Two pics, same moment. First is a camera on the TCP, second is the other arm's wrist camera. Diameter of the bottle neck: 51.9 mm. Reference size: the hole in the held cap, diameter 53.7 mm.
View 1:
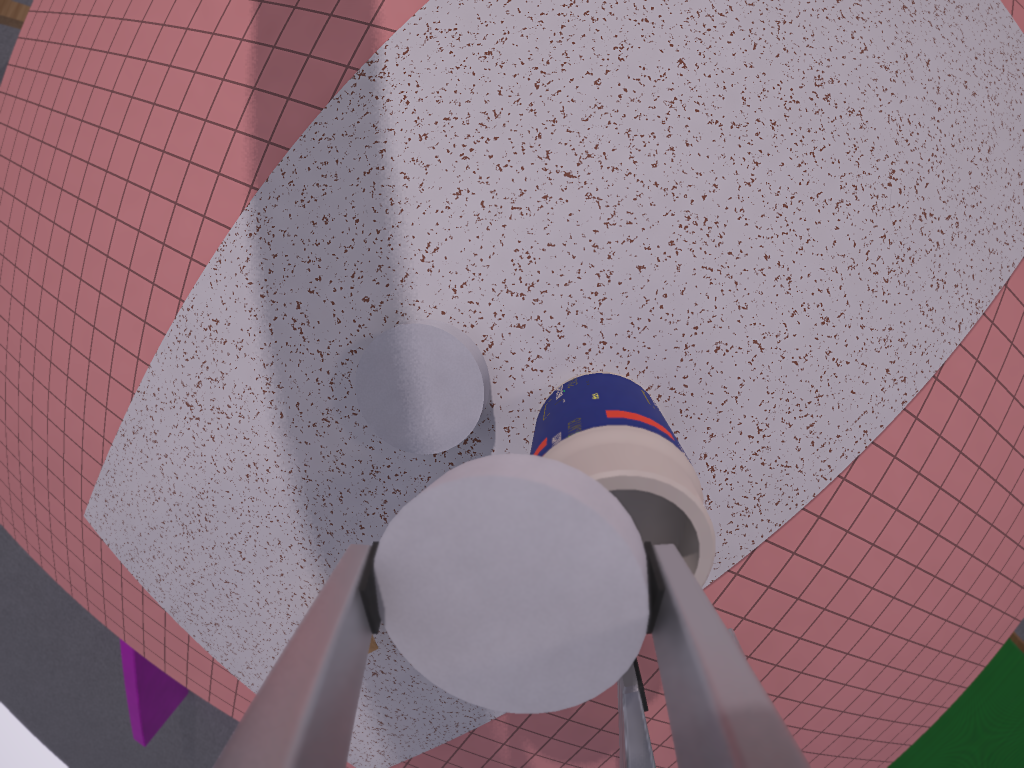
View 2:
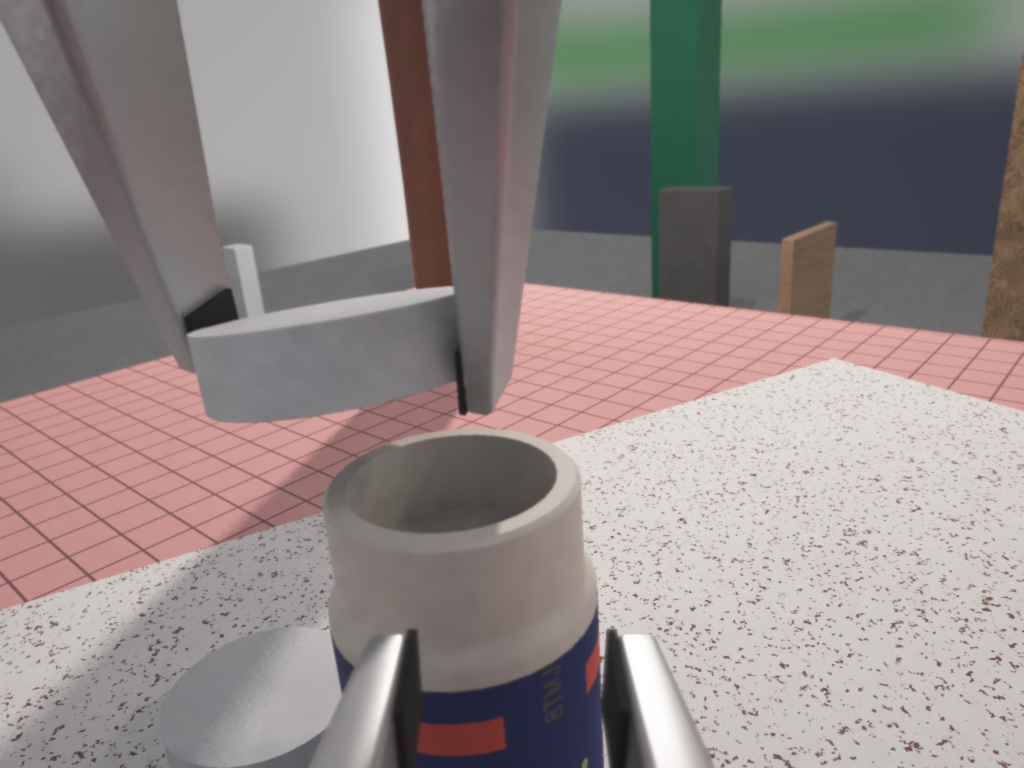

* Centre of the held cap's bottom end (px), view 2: [347, 384]
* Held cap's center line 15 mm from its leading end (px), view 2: [333, 314]

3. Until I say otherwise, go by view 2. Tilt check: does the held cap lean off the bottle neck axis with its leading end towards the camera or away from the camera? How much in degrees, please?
Towards, 9 degrees

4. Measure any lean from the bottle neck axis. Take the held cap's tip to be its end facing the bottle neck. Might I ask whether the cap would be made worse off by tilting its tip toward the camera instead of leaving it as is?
Yes
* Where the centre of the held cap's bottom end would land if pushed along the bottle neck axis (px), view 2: [358, 455]
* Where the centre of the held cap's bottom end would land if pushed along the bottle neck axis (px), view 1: [525, 536]
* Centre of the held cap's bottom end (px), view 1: [519, 573]
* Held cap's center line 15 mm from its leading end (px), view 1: [504, 607]
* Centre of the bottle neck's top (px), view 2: [451, 477]
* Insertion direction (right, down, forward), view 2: [0.07, 0.94, 0.34]

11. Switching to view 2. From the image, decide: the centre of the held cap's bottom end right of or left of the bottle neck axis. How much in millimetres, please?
Left, 18.7 mm
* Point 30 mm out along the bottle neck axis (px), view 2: [436, 334]
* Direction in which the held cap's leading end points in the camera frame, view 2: [0.15, 0.97, 0.20]

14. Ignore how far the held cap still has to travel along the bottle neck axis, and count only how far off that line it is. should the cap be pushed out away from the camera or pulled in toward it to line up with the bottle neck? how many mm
pulled in toward the camera, 17.3 mm
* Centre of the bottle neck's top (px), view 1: [619, 562]

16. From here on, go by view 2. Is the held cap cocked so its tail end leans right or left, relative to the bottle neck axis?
Left

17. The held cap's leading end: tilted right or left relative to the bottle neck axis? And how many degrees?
Right, 3 degrees
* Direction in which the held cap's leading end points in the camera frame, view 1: [0.22, -0.12, 0.97]
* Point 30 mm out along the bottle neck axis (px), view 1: [630, 638]

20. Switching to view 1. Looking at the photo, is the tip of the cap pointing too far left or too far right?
It's pointing too far right.

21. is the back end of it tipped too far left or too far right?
left
